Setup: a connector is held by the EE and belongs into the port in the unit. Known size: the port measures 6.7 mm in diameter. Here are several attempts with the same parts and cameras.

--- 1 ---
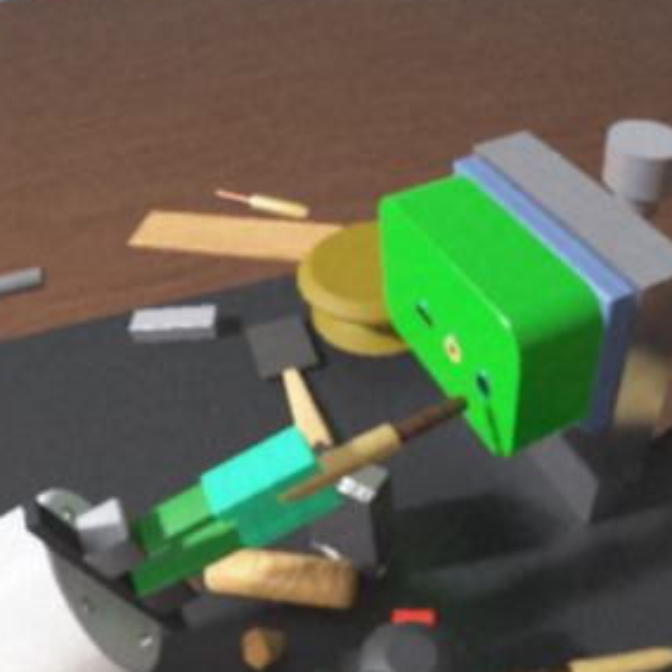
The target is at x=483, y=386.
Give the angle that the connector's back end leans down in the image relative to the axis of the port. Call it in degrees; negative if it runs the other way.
3
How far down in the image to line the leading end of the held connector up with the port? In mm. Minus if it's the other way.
-2.2
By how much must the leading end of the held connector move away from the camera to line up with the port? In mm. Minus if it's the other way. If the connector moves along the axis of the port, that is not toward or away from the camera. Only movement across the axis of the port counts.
-0.6
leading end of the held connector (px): x=465, y=401
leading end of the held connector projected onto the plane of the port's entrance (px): x=485, y=392

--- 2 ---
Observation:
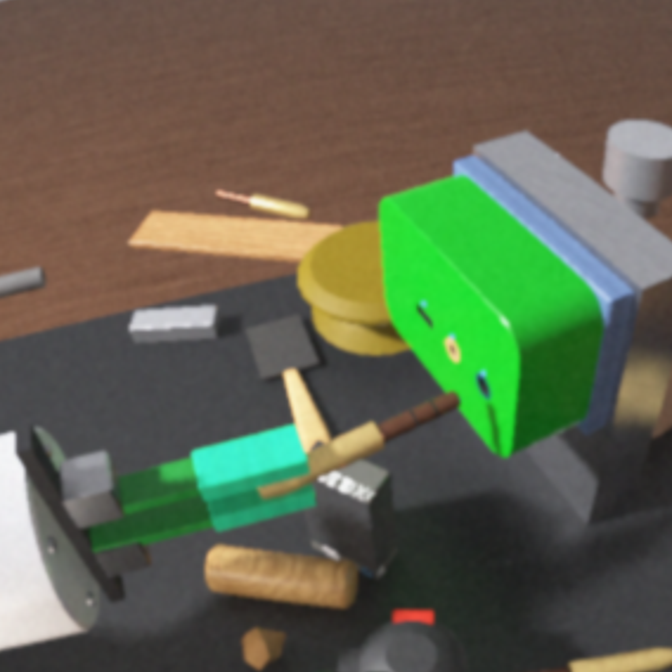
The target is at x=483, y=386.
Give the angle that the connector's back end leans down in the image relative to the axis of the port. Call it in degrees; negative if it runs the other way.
2
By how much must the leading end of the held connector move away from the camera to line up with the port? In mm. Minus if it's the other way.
3.1
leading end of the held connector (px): x=458, y=397
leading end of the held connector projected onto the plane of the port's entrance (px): x=486, y=385

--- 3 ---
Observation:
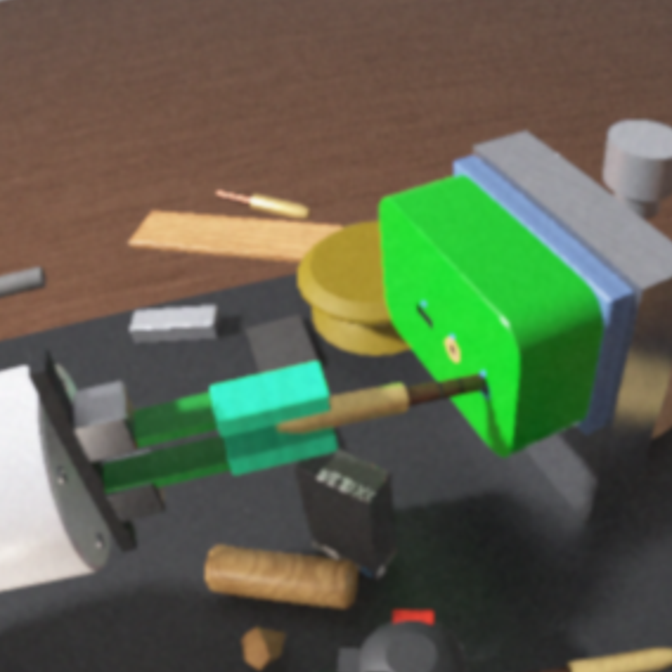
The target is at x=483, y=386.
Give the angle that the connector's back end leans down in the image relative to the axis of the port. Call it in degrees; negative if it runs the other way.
-10
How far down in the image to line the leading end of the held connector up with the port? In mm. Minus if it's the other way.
1.5
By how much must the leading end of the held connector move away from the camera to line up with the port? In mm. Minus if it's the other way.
2.3
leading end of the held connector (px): x=481, y=381
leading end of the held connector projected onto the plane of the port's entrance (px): x=483, y=381

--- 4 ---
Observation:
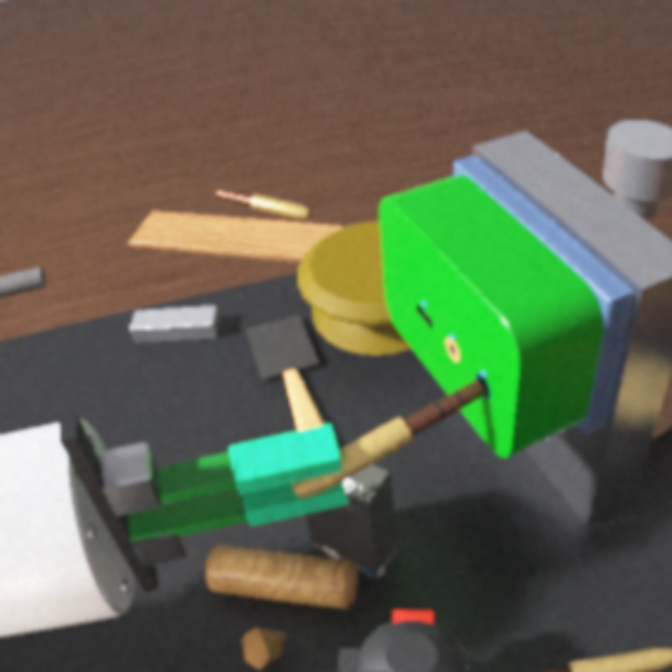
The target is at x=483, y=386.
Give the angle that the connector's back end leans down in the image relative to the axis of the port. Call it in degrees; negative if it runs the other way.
6
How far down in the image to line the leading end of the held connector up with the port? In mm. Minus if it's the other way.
0.0
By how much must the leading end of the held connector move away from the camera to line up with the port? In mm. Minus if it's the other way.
0.1
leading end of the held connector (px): x=482, y=386
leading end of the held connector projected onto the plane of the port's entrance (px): x=483, y=386

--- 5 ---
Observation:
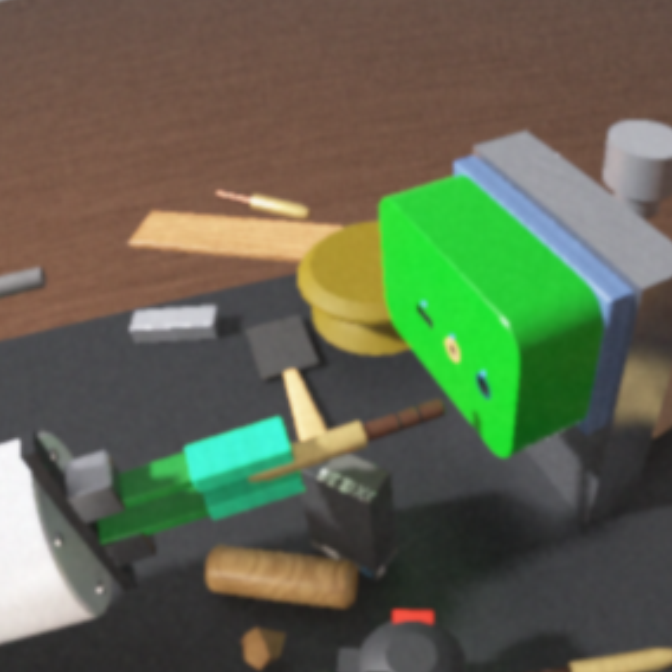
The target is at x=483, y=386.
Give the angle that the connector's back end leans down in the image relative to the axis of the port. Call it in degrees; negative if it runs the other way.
-4
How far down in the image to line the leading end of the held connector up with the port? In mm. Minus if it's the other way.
-1.0
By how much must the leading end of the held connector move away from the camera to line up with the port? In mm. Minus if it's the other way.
-12.2
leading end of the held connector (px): x=443, y=406
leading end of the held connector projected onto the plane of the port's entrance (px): x=472, y=393

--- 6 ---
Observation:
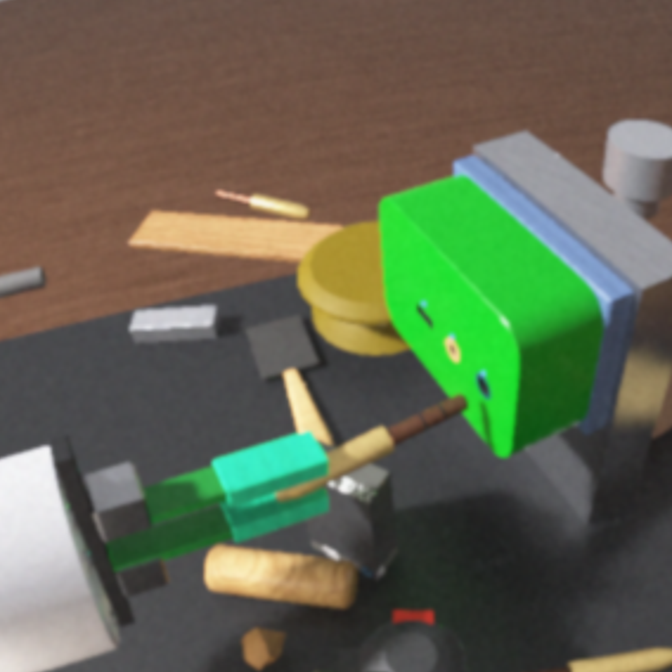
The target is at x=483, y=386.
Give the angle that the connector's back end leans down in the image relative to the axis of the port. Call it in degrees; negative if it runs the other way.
3
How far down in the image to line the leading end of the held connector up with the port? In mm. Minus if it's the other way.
-2.1
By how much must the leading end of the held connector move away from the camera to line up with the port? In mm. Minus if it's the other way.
-4.4
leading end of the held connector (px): x=465, y=400
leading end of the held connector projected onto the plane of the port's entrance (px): x=481, y=393

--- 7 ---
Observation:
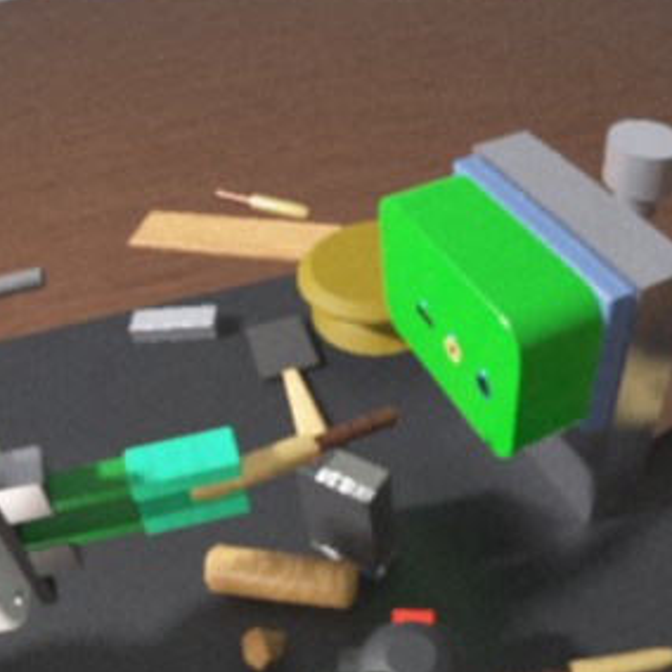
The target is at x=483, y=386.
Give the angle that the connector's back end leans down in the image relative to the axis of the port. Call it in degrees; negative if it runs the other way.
-2
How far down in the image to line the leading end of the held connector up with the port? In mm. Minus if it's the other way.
2.8
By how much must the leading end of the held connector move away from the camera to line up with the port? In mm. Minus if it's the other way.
-3.3
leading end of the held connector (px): x=396, y=414
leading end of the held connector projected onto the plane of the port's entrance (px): x=476, y=380
